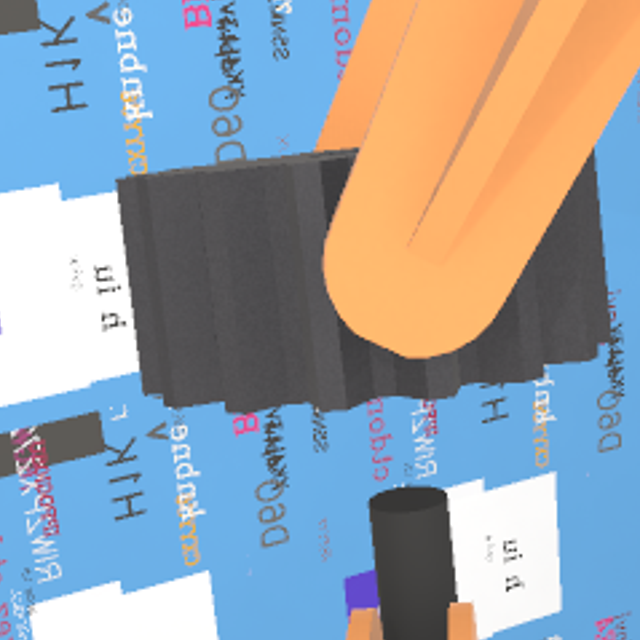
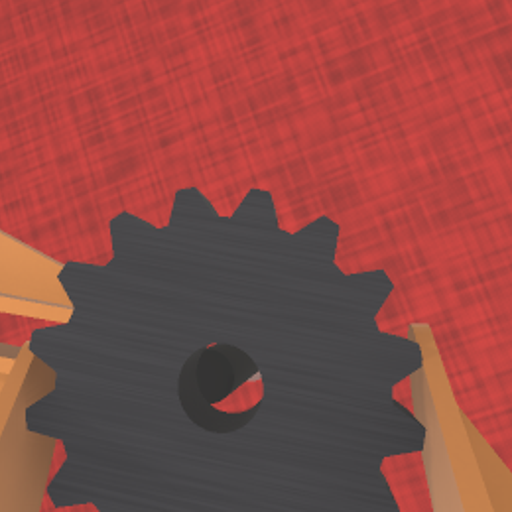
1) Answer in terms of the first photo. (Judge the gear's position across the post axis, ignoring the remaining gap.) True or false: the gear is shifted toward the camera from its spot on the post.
False
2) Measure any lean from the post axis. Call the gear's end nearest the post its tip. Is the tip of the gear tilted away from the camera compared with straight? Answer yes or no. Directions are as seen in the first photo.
no
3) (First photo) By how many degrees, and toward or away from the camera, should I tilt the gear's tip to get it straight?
3 degrees, away from the camera.
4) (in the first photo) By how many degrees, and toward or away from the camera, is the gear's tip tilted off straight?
3 degrees, toward the camera.
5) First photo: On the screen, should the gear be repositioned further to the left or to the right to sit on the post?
It should be repositioned further to the right.
